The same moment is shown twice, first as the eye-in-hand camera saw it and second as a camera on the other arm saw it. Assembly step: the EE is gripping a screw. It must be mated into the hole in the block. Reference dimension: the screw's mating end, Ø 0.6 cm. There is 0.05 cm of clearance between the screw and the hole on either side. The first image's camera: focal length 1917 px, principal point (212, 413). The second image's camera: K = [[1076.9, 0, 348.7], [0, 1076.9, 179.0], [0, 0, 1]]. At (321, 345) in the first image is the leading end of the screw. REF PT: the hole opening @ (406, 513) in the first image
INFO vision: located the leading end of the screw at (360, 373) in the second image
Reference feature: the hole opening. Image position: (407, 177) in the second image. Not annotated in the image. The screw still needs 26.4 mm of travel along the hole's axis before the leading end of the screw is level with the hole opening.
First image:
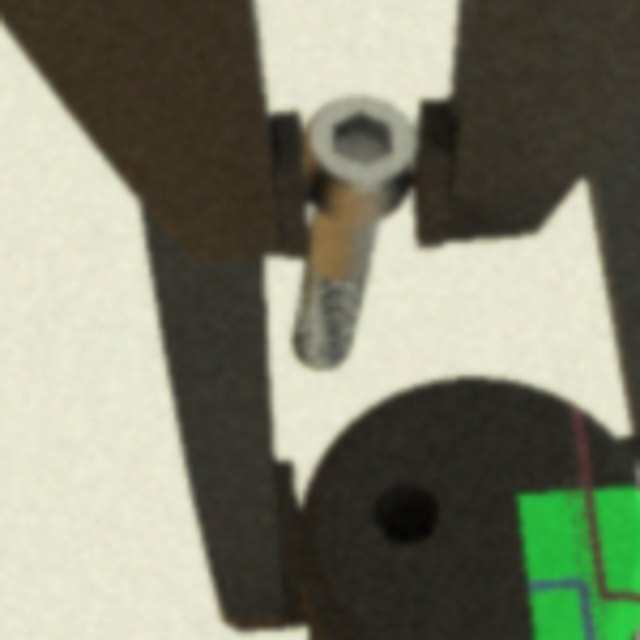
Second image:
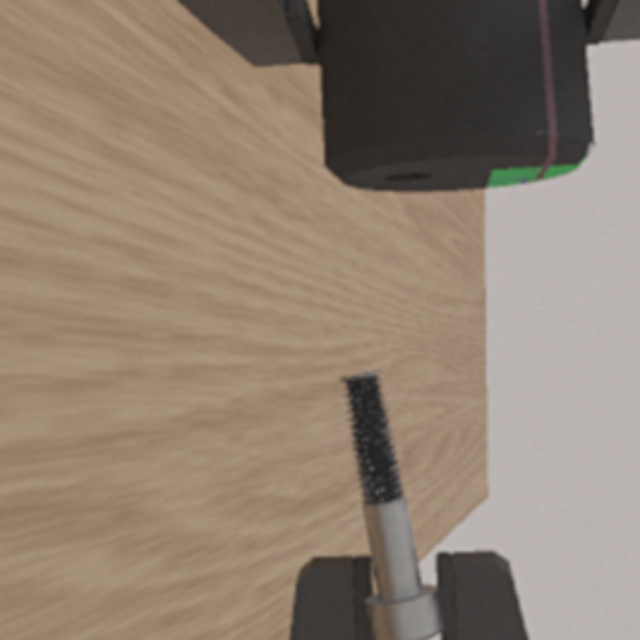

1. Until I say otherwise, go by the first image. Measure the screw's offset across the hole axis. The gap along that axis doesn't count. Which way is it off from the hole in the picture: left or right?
Left

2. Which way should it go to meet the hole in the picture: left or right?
Right

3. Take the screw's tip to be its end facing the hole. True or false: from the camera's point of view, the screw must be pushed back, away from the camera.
False

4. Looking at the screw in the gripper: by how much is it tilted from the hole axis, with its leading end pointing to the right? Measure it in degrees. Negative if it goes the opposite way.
-8

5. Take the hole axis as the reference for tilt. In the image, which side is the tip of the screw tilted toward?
Left
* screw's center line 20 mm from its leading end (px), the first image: (344, 230)
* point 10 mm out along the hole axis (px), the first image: (407, 473)
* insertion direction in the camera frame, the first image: [0.09, 0.45, 0.89]
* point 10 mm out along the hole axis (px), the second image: (412, 248)
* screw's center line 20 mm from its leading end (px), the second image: (389, 529)
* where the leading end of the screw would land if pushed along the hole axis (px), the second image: (349, 174)
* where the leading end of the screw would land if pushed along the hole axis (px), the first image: (330, 465)
